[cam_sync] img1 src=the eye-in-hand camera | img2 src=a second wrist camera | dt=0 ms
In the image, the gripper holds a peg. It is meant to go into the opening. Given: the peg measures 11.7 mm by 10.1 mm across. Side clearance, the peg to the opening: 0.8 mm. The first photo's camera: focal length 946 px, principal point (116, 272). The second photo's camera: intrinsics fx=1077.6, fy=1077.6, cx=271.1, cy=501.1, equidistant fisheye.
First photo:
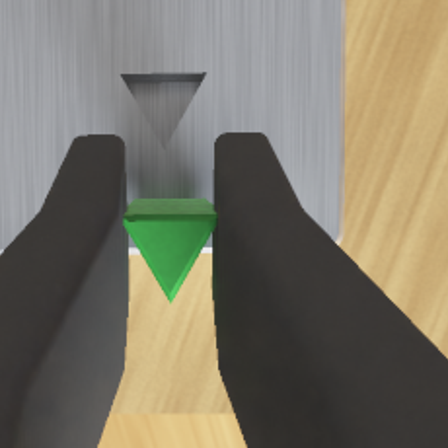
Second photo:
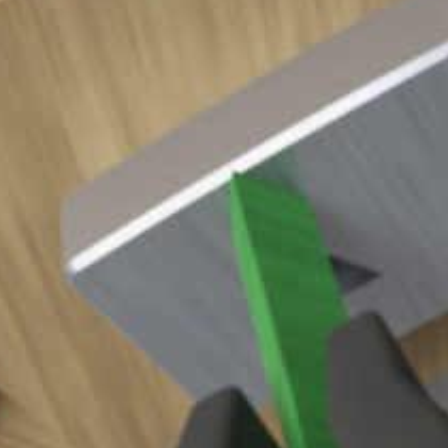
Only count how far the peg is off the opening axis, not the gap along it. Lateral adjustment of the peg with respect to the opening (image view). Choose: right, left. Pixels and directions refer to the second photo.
Right
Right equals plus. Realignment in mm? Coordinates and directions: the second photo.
6.3 mm
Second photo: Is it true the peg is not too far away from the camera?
Yes
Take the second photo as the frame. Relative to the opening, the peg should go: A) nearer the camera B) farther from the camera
B
